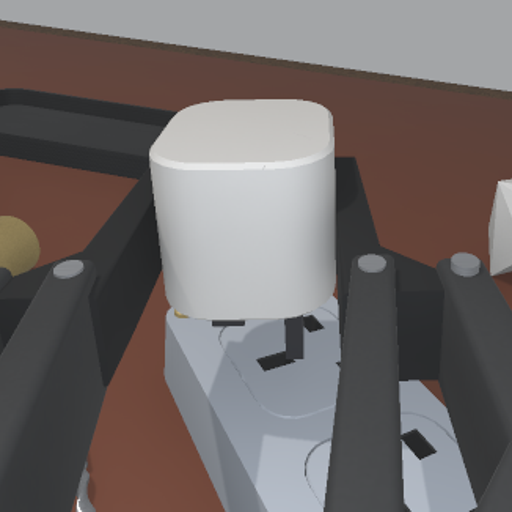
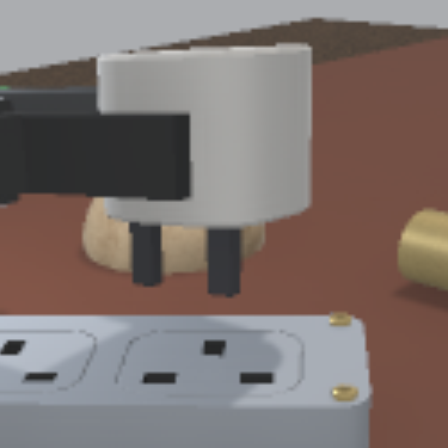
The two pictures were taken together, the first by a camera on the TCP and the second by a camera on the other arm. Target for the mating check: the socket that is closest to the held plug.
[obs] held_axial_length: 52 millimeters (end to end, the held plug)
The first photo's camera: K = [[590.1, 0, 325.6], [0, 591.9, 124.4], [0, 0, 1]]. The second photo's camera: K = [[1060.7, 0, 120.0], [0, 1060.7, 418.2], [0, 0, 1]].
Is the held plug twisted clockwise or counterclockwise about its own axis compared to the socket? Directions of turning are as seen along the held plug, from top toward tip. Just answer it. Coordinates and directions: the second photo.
Clockwise

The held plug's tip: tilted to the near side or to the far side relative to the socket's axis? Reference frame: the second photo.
Near side

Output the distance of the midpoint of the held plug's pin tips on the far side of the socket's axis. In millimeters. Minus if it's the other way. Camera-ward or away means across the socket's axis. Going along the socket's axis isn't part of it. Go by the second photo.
14.1

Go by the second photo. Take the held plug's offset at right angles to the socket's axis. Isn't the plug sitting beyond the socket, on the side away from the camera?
Yes
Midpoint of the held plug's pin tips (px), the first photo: [259, 322]
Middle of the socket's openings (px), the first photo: [300, 353]
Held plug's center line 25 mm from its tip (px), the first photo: [254, 234]
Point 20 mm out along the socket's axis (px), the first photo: [306, 288]
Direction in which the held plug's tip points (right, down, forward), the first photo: [0.01, 0.94, 0.33]
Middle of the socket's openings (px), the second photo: [211, 360]
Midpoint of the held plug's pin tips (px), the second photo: [208, 281]
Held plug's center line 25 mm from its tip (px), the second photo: [206, 174]
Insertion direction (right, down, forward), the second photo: [0.07, 0.89, 0.46]
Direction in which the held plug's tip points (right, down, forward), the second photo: [0.05, 0.94, 0.34]
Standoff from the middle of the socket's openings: 14.5 mm
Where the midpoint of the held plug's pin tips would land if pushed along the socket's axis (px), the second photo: [210, 337]
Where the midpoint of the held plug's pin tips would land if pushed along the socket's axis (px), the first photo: [255, 370]

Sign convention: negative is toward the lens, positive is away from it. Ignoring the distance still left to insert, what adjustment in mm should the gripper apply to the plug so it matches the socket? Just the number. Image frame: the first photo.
8.2

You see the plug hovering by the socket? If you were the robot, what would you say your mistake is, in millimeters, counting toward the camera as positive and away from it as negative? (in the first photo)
+8.2 mm
